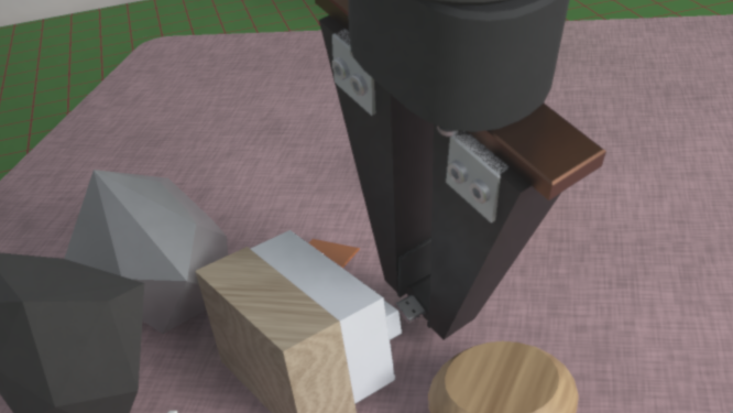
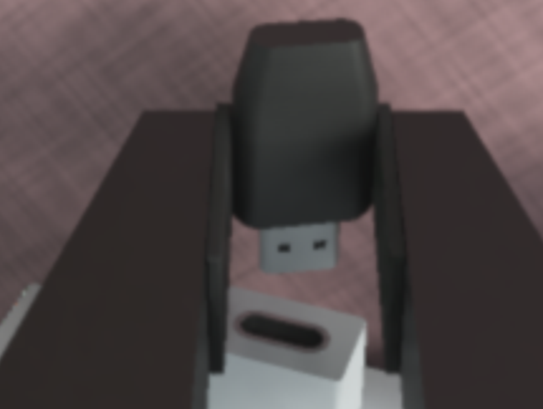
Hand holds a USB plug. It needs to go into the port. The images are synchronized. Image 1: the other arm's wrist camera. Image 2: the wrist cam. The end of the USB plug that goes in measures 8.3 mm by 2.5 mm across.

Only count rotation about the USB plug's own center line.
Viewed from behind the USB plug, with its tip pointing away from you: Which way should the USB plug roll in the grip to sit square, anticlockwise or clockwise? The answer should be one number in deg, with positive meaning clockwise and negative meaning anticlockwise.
10.3
